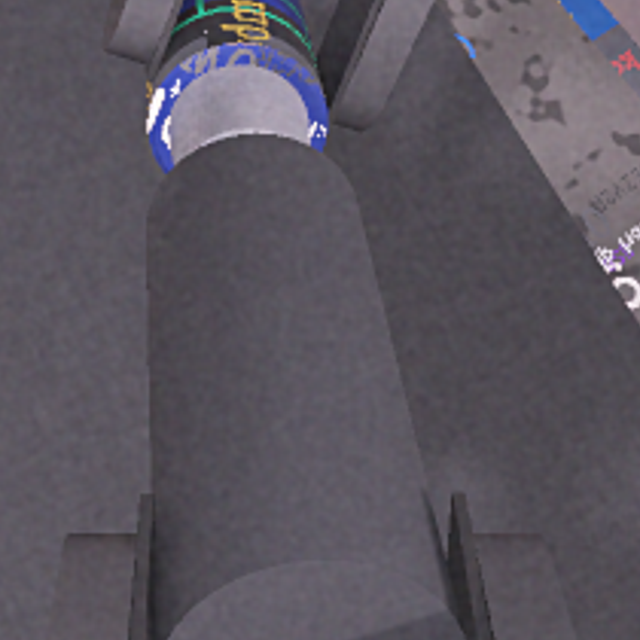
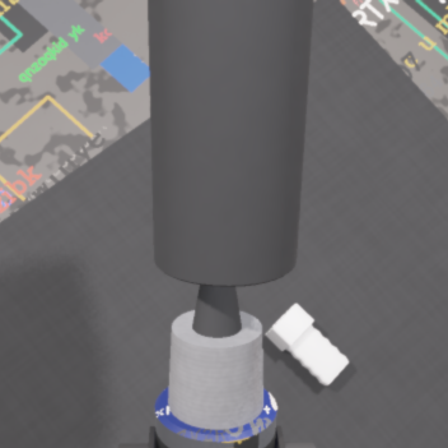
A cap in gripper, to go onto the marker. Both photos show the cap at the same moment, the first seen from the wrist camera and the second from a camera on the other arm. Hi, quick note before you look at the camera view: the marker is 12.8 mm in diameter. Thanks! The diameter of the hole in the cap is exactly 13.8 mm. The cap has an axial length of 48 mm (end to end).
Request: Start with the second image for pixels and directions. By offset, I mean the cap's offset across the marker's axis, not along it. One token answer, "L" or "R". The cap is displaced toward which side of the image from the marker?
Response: R
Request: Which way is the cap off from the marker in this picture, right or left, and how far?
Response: Right, 0.8 mm
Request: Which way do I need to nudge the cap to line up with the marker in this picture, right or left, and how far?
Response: Left, 0.8 mm
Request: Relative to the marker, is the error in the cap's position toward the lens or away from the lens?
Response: Toward the lens
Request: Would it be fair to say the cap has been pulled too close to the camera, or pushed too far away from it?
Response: pulled
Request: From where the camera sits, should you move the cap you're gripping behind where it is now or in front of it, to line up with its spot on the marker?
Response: Behind
